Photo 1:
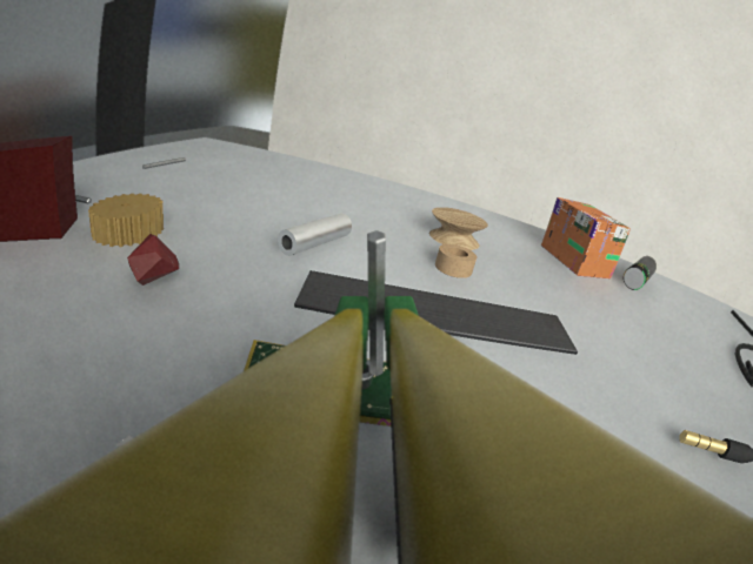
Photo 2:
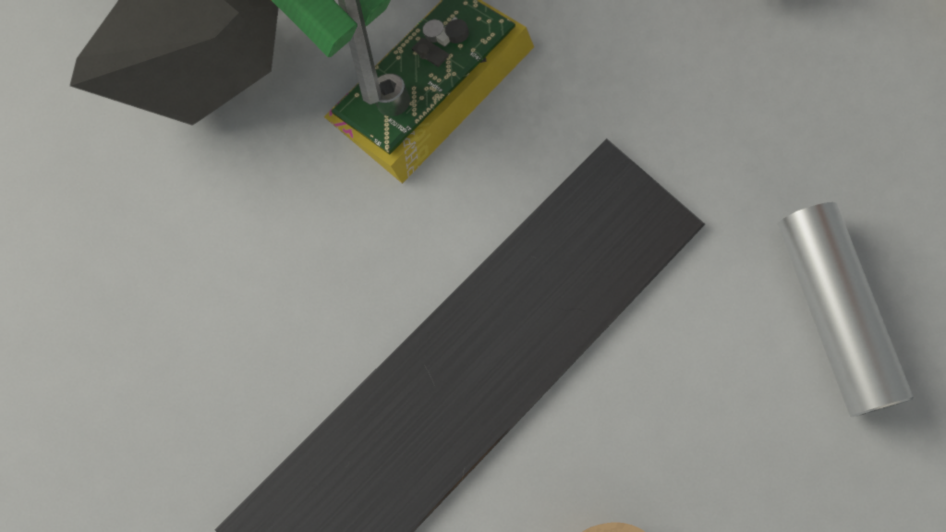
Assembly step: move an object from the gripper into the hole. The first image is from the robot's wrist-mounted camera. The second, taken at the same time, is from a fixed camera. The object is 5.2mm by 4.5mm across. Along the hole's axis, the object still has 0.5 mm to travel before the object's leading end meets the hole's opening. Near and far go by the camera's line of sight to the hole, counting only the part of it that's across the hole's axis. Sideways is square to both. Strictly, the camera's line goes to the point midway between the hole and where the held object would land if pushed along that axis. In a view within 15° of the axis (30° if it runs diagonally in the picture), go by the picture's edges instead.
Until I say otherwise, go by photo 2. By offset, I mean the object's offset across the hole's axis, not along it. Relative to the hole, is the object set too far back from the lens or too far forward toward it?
Too far forward toward the lens, 1.7 mm.
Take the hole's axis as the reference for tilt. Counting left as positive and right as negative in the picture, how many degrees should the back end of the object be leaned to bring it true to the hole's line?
8°
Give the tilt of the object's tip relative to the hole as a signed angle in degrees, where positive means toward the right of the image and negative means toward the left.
-8°
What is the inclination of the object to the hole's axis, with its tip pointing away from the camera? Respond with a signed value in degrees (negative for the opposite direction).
-4
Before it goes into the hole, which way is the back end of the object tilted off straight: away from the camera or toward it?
The back end is tilted 4° away from the camera.
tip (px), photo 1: [376, 370]
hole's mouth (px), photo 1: [361, 367]
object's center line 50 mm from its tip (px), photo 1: [376, 259]
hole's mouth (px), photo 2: [386, 87]
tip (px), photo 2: [372, 98]
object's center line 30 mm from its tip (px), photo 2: [352, 15]
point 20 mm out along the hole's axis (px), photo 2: [366, 41]
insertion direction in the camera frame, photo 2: [0.19, 0.43, 0.88]
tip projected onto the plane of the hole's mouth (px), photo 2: [372, 99]
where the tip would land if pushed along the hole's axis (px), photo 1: [376, 371]
